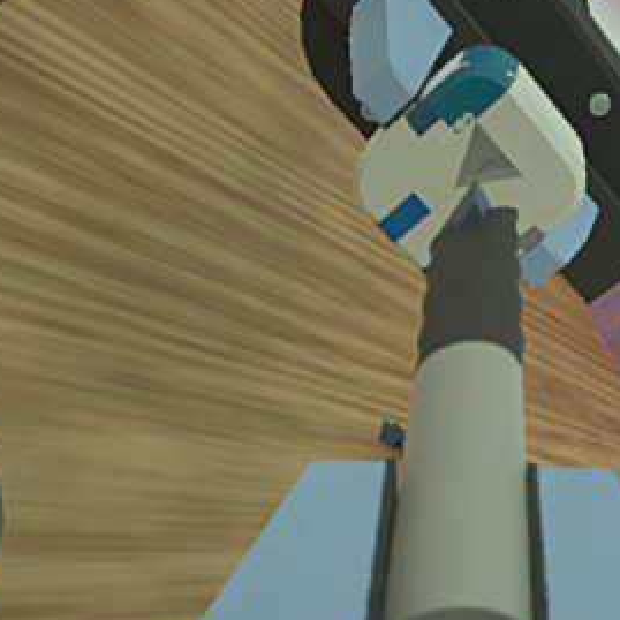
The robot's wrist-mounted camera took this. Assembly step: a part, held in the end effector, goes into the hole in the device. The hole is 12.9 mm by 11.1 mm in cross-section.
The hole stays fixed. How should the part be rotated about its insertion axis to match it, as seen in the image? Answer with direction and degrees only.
counterclockwise 16 degrees
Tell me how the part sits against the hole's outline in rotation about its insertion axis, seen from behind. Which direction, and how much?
Clockwise, 16 degrees
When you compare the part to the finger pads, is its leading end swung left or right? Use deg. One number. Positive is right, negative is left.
1
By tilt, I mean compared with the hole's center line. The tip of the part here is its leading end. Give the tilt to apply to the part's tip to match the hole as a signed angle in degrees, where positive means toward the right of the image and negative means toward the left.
+4°
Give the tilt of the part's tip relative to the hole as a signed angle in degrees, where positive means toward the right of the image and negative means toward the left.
-4°
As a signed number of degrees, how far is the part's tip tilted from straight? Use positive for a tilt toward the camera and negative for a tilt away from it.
+3°
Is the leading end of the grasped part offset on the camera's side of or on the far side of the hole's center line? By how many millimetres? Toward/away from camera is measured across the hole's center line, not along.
far side, 0.4 mm
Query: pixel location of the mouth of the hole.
x=484, y=162
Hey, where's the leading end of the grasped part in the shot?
x=474, y=212
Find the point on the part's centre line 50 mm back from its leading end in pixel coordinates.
x=465, y=407
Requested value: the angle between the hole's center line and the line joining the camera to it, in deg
18°
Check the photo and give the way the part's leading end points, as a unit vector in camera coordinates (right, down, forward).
[0.01, -0.63, 0.78]
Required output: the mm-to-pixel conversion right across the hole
5.6
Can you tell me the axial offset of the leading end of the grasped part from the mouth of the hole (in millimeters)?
23.1 mm
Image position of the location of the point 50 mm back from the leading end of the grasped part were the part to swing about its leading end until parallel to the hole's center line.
x=439, y=381
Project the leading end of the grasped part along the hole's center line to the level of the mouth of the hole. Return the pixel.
x=484, y=164
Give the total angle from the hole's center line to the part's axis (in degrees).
5°
